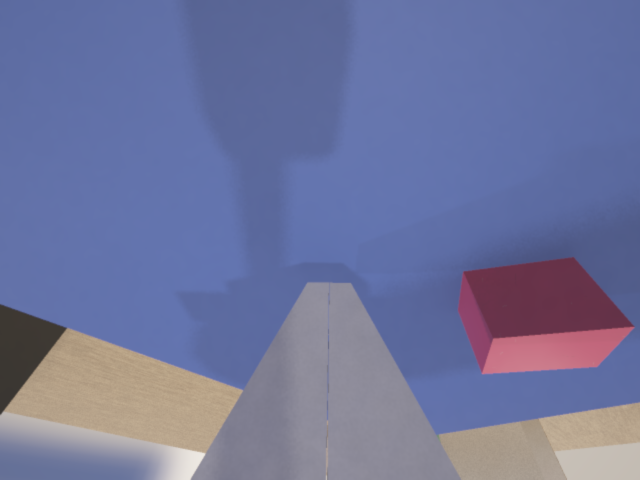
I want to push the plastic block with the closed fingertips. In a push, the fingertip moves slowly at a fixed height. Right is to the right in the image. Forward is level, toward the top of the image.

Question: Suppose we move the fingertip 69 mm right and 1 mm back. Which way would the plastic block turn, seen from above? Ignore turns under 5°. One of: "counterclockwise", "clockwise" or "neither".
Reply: clockwise
